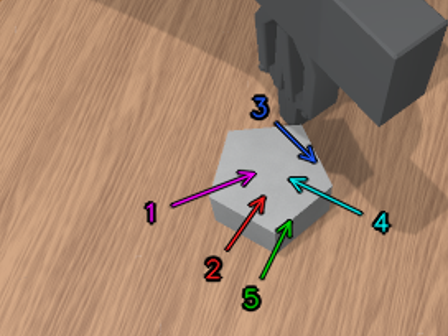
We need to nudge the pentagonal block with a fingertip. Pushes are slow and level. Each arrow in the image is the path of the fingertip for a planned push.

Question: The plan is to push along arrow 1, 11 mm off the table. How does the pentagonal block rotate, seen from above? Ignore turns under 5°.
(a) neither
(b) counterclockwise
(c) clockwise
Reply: c
